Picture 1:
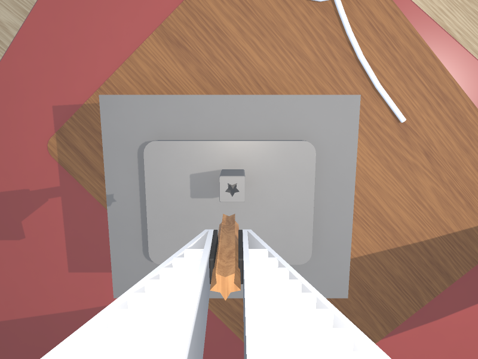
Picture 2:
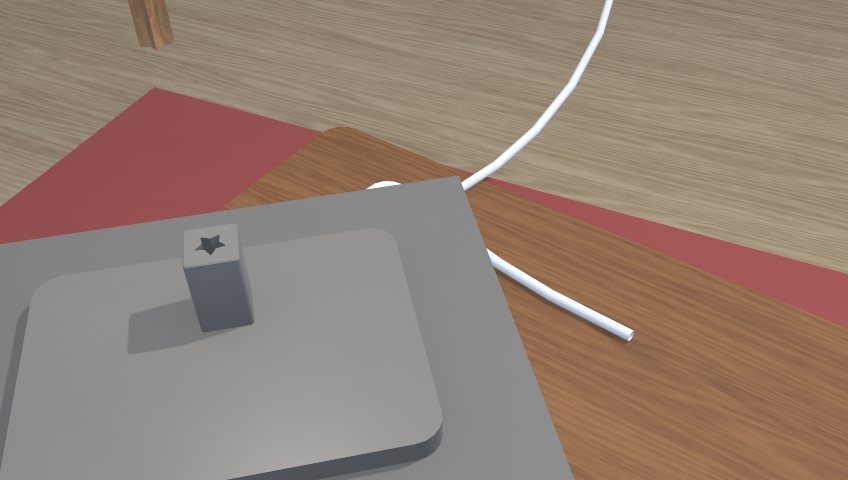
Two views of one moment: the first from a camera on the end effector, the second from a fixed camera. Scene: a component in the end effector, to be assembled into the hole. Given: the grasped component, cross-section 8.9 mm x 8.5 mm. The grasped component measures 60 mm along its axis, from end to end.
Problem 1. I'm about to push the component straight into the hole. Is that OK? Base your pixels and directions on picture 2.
Yes. It's lined up and straight, so guide it straight in.
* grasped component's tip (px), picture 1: (229, 221)
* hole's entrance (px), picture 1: (232, 189)
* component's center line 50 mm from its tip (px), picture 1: (226, 269)
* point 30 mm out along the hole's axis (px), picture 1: (231, 200)
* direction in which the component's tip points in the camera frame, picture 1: [-0.01, -0.18, 0.98]
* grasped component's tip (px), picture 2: (157, 42)
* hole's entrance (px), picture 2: (210, 244)
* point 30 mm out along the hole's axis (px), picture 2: (190, 168)
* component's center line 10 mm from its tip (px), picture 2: (148, 6)
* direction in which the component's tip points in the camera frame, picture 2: [0.02, 0.75, 0.67]
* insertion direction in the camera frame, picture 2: [0.03, 0.74, 0.67]
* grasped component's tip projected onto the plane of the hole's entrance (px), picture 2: (209, 244)
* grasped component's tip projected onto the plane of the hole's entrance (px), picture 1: (232, 189)
